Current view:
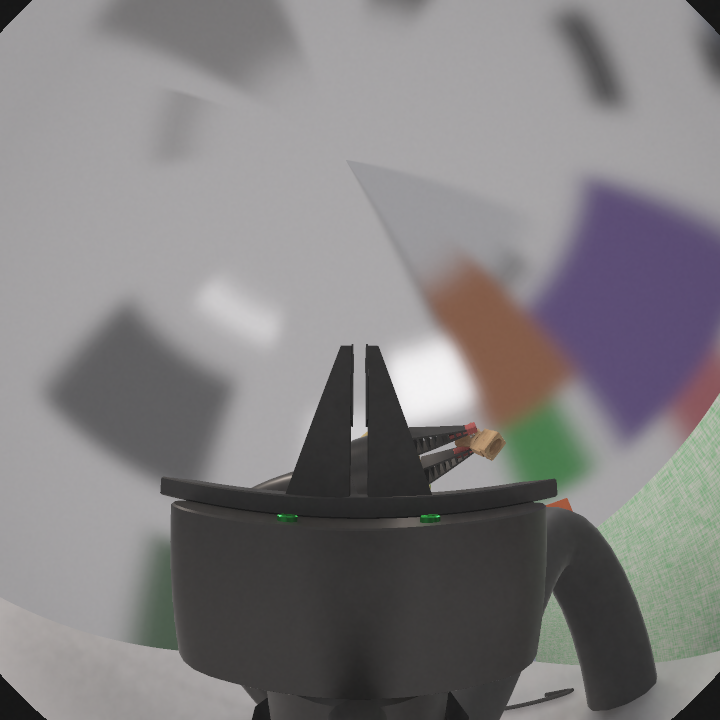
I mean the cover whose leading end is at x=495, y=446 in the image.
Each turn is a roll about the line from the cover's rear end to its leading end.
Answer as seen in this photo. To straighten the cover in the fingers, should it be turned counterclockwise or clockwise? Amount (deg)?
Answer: 19° clockwise
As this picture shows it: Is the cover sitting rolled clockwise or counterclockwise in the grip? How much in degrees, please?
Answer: 19° counterclockwise
